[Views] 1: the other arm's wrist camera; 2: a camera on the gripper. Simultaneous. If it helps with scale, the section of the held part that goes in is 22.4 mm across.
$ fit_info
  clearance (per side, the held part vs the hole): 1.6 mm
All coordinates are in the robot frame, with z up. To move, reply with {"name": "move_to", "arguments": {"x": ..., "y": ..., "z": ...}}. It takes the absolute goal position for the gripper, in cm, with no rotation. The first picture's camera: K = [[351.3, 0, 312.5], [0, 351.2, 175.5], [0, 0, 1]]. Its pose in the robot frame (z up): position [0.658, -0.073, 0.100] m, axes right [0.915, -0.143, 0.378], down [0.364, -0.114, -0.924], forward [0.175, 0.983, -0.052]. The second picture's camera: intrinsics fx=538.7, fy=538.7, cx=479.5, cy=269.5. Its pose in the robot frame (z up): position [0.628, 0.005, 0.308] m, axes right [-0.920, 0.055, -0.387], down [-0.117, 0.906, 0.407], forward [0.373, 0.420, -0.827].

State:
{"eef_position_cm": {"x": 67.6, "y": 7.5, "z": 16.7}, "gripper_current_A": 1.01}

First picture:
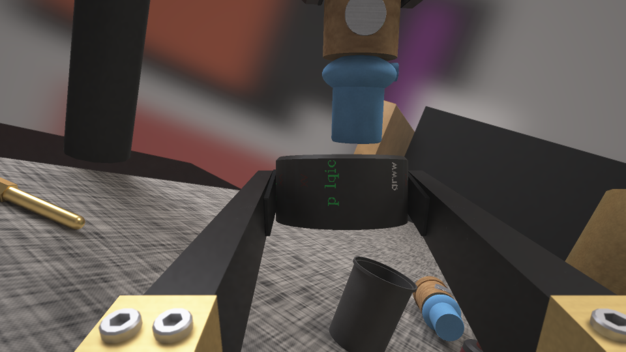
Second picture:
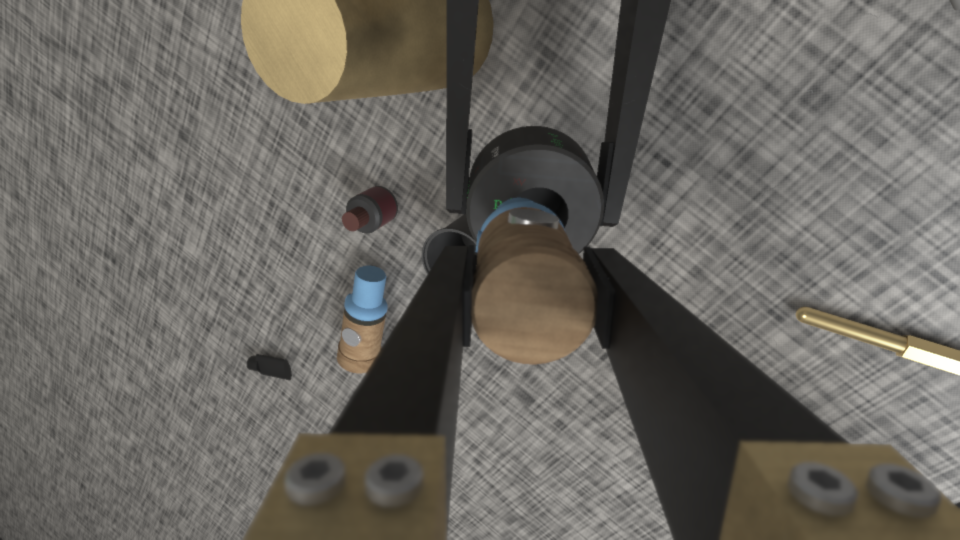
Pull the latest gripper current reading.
1.01 A
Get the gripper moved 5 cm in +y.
{"name": "move_to", "arguments": {"x": 67.6, "y": 12.5, "z": 16.7}}
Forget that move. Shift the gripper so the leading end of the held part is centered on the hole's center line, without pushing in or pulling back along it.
{"name": "move_to", "arguments": {"x": 66.8, "y": 7.5, "z": 16.4}}
